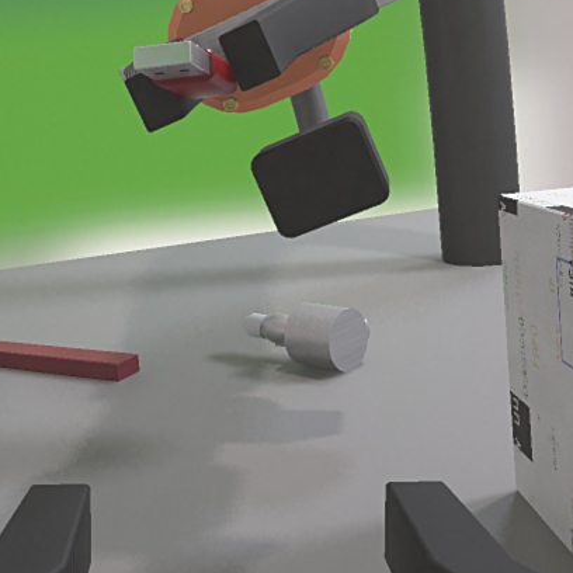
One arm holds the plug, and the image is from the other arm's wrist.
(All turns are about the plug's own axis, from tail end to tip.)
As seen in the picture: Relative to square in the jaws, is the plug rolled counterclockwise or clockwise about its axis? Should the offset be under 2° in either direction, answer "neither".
Clockwise
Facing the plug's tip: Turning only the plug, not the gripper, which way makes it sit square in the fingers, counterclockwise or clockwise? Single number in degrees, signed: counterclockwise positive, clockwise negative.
17.5
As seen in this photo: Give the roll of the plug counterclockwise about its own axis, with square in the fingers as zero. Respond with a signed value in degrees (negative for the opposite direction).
-17.5
